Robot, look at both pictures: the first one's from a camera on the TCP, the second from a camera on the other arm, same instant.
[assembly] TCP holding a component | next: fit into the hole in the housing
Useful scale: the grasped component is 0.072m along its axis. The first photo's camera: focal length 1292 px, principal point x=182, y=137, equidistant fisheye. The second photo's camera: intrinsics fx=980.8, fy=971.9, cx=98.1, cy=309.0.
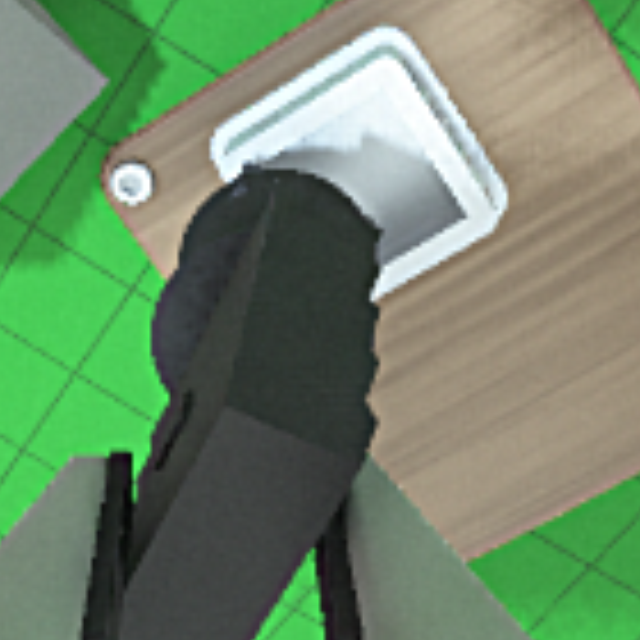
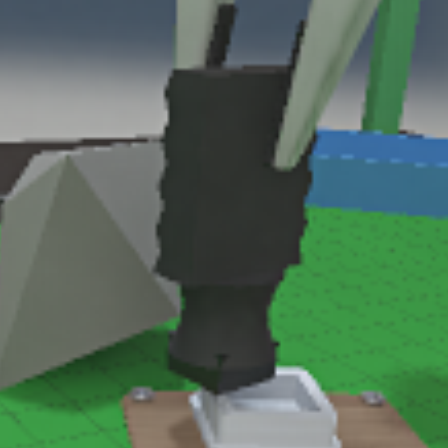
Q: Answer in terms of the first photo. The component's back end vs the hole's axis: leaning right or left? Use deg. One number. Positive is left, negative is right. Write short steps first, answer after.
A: Tip at x=281, y=246
50 mm back along its center line: x=237, y=447
If it were straight, that would be at x=242, y=443
The difference has a component of 4.6 px left
At about 10.49 px/mm, that's 4.6 / 10.49 = 0.4 mm
Its back end leans asin(0.4 / 50) = 0° that way
So: 0
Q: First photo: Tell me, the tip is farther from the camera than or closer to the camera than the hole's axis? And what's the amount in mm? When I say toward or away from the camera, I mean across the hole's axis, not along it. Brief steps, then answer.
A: The first photo: tip at x=281, y=246, hole at x=359, y=194
The second photo: tip at x=219, y=375, hole at x=266, y=391
Let g be the gap along the axis, d the offset away from the first photo's camera, and s the offset to the right in the first photo
s ≈ -9.4 mm
In the first photo it looks 7.2 mm out along the axis: 0.34 g + 0.94 d + 0.08 s = 7.2
In the second photo it looks 2.4 mm out along the axis: 0.92 g - 0.37 d - 0.15 s = 2.4
Solving: g = 3.9 mm, d = 7.0 mm
So: farther, 7.0 mm
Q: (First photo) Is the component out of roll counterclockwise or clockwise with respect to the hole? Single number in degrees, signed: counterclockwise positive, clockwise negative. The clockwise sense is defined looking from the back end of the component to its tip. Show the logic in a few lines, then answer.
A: Across its tip, its midline runs from x=220, y=218 to x=341, y=274
Matched to the hole, that would run from x=243, y=193 to x=317, y=298
So it's rolled about 31° counterclockwise
So: +31
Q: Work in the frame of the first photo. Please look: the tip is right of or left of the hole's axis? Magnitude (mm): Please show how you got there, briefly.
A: Tip at x=281, y=246, hole at x=359, y=194
Gap along the axis ≈ 3.9 mm
Pushed straight in, it lands at x=283, y=235
Its miss has a component of 70.8 px left
Scale that way ≈ 7.56 px/mm
Offset = 70.8 / 7.56 = 9.4 mm
So: left, 9.4 mm
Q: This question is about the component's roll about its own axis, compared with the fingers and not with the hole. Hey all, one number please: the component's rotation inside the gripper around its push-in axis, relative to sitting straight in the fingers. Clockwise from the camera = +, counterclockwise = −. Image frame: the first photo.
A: 25°
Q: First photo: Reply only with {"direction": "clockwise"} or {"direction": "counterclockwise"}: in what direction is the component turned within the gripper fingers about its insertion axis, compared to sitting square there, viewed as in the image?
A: {"direction": "clockwise"}
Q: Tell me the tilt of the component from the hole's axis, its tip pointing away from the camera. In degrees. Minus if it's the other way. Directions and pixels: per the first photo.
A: -1
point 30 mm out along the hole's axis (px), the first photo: x=355, y=286
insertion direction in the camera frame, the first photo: [0.14, -0.30, 0.94]
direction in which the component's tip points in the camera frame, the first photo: [0.15, -0.30, 0.94]
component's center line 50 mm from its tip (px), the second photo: x=238, y=170
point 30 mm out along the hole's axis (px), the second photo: x=280, y=274
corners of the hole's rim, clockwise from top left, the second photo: x=215, y=373, x=296, y=374, x=321, y=410, x=232, y=409
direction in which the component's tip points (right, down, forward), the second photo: [-0.04, 0.94, 0.34]
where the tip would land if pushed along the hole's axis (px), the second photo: x=218, y=389
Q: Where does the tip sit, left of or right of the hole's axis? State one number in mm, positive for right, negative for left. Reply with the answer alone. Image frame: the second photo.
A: -11.5
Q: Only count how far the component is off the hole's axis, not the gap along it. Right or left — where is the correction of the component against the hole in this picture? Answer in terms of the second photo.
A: Right
